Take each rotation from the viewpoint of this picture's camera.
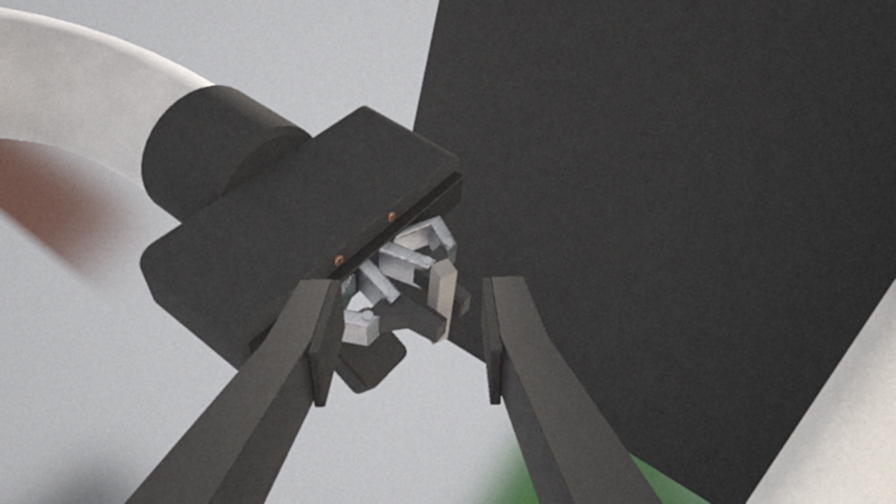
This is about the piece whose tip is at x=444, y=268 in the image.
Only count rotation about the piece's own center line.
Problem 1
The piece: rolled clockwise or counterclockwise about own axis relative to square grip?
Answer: Clockwise
